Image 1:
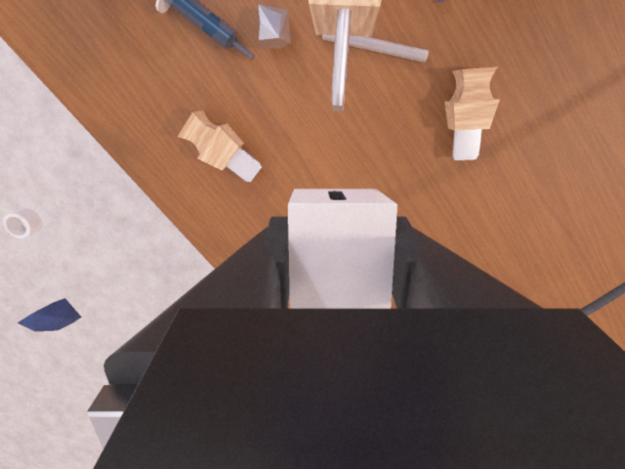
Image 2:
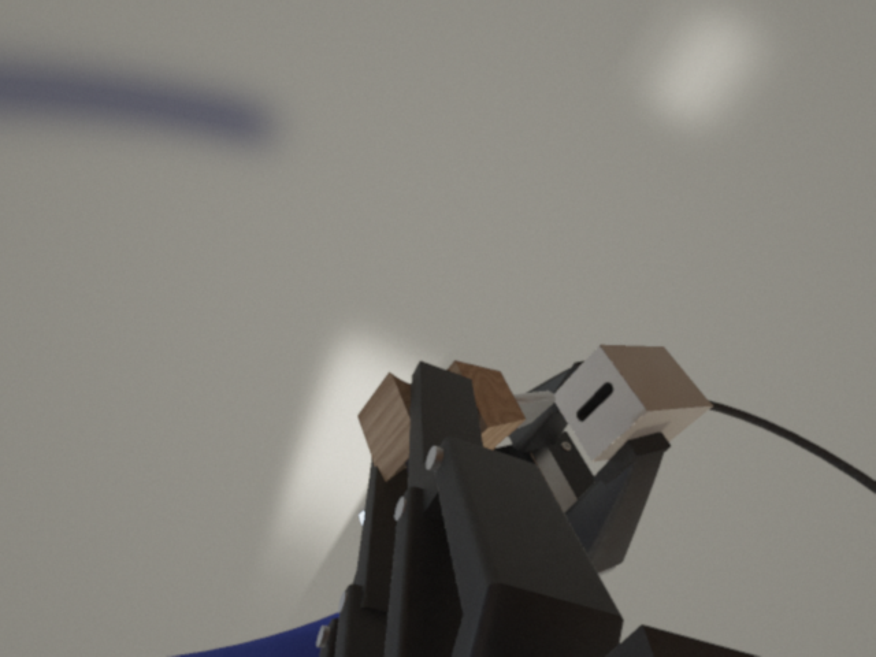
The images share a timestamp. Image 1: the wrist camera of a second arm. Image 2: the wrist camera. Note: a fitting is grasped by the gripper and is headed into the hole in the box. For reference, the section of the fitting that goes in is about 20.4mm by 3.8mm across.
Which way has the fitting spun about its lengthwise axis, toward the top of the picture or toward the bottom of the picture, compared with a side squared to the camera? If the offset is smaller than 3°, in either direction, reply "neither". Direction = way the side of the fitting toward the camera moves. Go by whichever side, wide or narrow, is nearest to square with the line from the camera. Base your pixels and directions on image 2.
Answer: up

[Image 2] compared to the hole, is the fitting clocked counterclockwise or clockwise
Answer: clockwise

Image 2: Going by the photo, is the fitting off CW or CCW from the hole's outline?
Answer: It's off 5° CW.

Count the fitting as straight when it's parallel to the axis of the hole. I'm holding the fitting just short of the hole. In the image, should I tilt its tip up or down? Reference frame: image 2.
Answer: Down

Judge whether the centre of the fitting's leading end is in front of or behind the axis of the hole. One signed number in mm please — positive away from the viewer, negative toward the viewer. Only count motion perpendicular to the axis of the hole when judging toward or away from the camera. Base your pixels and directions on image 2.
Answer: +2

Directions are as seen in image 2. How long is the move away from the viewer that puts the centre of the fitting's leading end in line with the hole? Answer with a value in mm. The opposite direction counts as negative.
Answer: -2

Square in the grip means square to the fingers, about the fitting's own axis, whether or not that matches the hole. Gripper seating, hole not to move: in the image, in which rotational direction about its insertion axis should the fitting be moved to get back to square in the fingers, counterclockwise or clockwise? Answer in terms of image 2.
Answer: Counterclockwise

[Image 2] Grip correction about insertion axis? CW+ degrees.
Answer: -13°

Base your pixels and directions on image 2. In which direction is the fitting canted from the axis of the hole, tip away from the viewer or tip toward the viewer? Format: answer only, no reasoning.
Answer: away

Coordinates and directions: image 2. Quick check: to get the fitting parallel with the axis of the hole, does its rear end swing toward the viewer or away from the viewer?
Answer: away
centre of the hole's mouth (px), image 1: (336, 195)
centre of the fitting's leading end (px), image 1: (337, 108)
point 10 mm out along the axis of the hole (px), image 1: (337, 164)
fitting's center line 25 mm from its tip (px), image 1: (344, 15)
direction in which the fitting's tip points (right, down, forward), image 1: [-0.06, 0.97, 0.25]
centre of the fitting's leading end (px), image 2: (540, 408)
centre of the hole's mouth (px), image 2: (594, 402)
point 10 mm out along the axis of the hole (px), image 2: (576, 403)
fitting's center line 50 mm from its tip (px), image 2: (426, 423)
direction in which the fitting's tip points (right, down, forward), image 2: [0.79, 0.00, 0.61]
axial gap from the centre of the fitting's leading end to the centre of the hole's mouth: 27 mm
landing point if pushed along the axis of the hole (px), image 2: (590, 405)
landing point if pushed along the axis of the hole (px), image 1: (336, 196)
